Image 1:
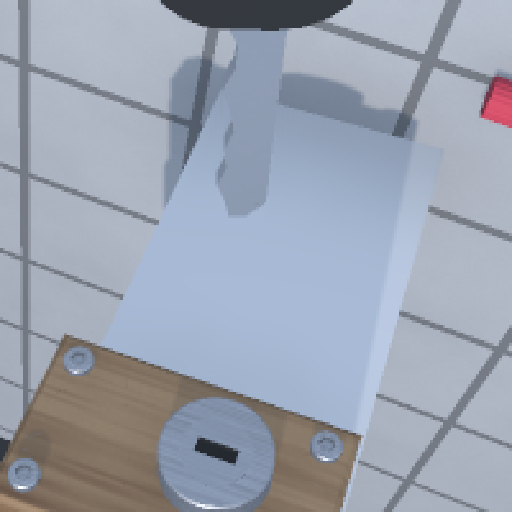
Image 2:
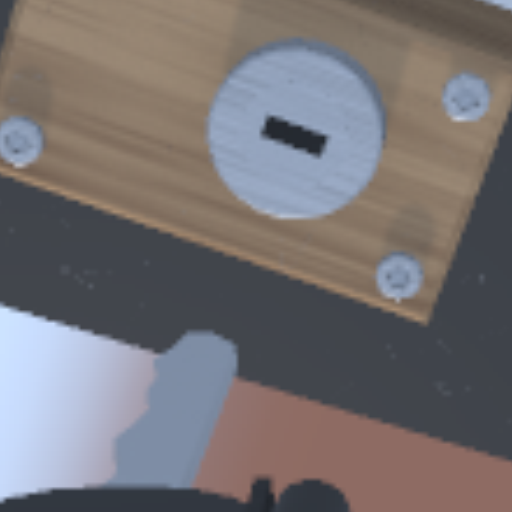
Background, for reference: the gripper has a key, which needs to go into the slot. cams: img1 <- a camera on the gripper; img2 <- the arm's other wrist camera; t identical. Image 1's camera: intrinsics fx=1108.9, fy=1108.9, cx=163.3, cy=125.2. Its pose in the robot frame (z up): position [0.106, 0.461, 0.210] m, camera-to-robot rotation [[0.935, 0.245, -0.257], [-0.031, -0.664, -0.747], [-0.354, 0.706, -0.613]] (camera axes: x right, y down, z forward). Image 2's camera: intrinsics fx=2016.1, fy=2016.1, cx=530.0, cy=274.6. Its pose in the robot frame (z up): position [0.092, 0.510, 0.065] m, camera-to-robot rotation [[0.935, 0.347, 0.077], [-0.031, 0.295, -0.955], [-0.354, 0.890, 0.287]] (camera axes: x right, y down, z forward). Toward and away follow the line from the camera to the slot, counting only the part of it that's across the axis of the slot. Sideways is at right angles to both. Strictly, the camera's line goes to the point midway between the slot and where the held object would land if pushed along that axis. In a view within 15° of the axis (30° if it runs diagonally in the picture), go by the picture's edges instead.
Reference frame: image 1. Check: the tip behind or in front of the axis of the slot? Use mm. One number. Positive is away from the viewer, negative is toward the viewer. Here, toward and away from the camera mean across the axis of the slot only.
-0.6
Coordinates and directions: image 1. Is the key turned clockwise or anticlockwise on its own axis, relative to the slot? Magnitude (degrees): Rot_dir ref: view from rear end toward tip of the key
21° anticlockwise
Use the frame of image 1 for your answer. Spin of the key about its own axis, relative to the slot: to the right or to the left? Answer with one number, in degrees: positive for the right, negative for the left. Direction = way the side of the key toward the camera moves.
21
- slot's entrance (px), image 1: [216, 450]
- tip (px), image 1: [236, 210]
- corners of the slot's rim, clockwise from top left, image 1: [198, 436], [239, 450], [234, 465], [193, 450]
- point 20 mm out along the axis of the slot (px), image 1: [221, 396]
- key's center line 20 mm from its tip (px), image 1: [245, 103]
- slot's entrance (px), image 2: [294, 136]
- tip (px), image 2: [200, 344]
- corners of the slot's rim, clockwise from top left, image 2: [267, 114], [328, 136], [321, 157], [260, 135]
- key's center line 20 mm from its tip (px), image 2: [159, 435]
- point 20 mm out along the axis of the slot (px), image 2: [274, 180]
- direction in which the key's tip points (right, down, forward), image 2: [0.00, -0.31, 0.95]
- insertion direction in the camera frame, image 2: [0.00, -0.31, 0.95]
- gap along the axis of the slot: 70.9 mm
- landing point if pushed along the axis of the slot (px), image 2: [292, 140]
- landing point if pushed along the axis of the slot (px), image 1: [215, 453]
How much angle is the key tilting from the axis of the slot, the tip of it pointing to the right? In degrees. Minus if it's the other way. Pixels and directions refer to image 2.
0
